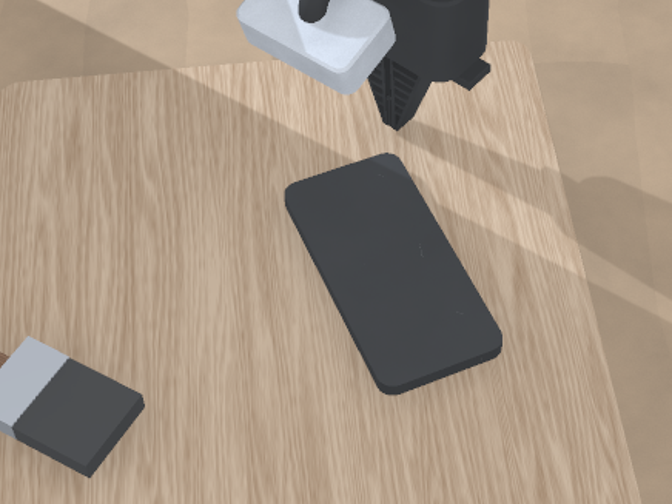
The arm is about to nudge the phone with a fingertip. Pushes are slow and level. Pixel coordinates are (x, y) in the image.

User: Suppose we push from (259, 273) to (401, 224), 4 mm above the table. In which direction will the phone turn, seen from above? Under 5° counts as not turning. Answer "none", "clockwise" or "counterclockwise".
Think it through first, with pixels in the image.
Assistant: In the image, it goes mostly right.
The center of mass is at (389, 267).
The push's line passes above the center of mass.
Pushing right, above the center of mass, turns it clockwise.
Answer: clockwise
